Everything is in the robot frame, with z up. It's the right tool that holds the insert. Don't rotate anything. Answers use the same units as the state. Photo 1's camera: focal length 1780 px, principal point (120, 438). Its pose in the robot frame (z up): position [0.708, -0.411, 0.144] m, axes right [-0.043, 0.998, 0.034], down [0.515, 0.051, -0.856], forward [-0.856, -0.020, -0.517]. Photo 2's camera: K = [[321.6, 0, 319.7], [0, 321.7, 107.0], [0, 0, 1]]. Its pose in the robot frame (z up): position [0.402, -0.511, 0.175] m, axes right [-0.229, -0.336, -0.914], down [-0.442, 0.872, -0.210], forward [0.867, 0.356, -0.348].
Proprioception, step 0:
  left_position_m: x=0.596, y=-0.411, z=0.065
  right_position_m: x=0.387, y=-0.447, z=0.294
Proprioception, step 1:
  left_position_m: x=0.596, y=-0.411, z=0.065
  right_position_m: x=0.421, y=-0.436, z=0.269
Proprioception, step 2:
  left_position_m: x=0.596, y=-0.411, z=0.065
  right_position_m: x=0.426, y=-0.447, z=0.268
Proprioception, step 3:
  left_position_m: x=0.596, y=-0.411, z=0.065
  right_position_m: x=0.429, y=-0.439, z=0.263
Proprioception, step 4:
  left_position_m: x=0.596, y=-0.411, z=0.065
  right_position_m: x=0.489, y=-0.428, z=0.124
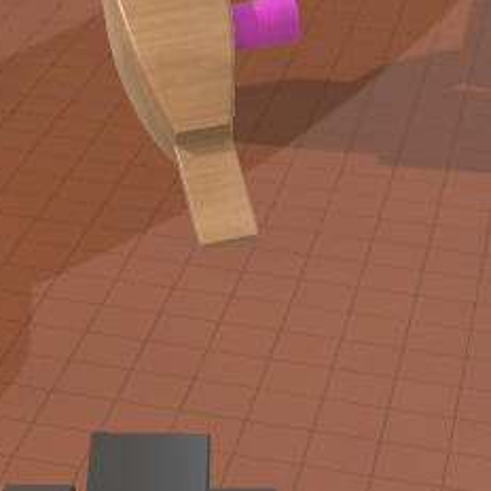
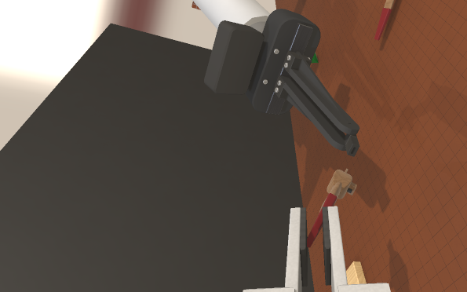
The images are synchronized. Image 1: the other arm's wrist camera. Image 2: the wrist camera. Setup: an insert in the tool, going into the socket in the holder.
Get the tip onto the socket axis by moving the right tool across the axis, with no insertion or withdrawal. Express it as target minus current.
x=-0.001, y=-0.006, z=-0.006
